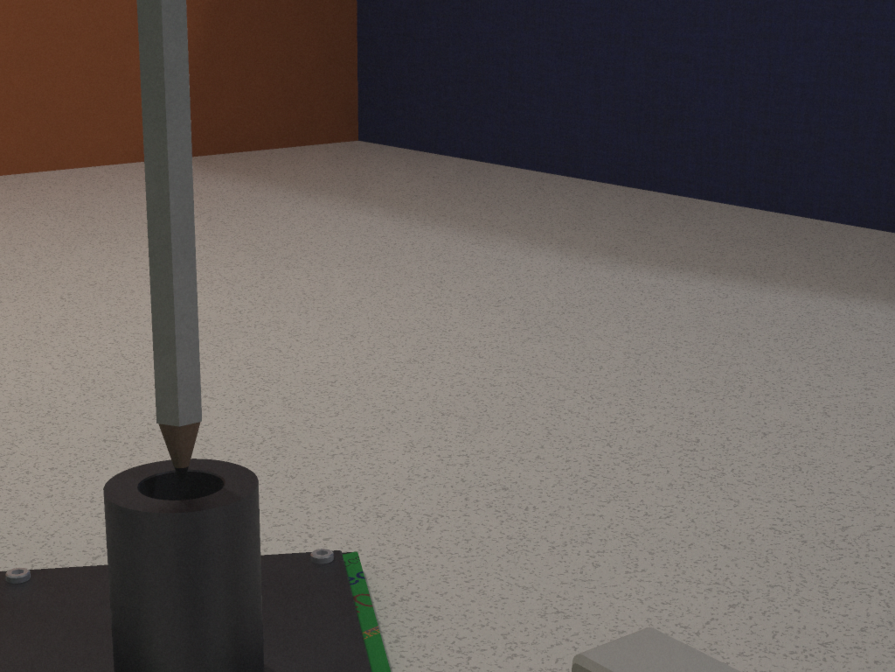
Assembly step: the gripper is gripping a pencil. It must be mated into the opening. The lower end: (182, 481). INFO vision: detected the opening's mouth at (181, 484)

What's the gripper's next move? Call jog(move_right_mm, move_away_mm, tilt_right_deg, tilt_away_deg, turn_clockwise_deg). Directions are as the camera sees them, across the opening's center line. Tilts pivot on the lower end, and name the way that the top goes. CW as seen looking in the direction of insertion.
jog(-0.1, -1.6, 0, 0, 0)

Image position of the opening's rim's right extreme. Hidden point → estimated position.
(223, 481)

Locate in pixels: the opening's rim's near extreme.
(182, 499)

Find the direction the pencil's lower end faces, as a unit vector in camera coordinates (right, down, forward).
[-0.01, 0.96, 0.26]

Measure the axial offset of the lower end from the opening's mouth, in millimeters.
0.2

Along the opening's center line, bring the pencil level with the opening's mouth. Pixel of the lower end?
(182, 481)

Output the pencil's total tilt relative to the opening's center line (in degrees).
0
